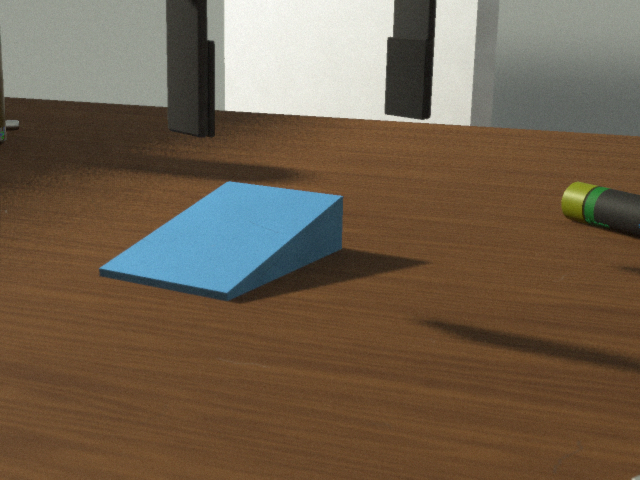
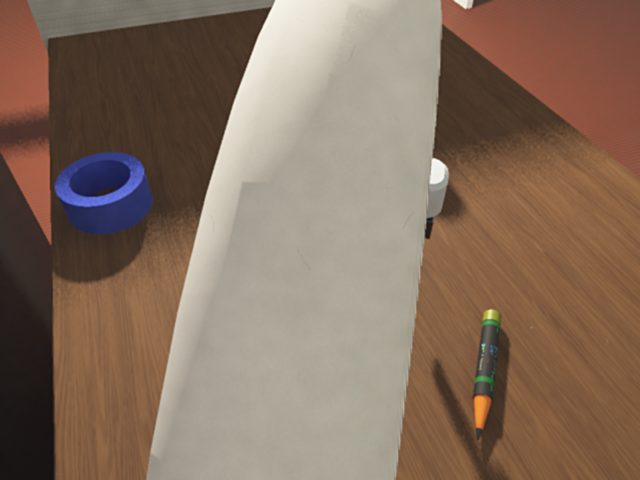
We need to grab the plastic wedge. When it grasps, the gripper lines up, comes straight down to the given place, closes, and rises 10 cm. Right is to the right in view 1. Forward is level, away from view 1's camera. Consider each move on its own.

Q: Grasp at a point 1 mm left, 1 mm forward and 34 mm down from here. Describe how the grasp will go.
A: It slips out of the fingers as they lift.

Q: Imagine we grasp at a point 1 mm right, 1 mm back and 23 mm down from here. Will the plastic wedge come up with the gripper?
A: No.

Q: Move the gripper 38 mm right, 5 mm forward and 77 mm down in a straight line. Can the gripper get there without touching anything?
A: No
